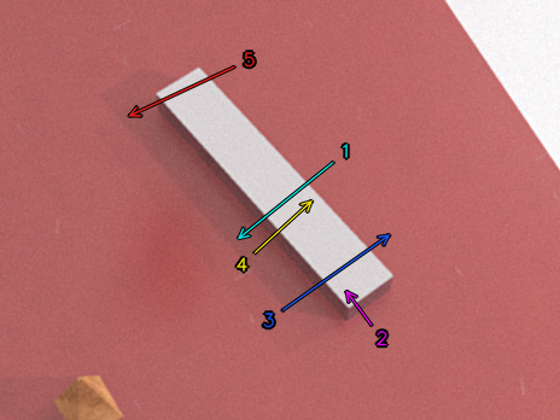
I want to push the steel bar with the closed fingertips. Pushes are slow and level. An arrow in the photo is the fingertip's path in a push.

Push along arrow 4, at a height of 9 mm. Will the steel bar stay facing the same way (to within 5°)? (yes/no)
no
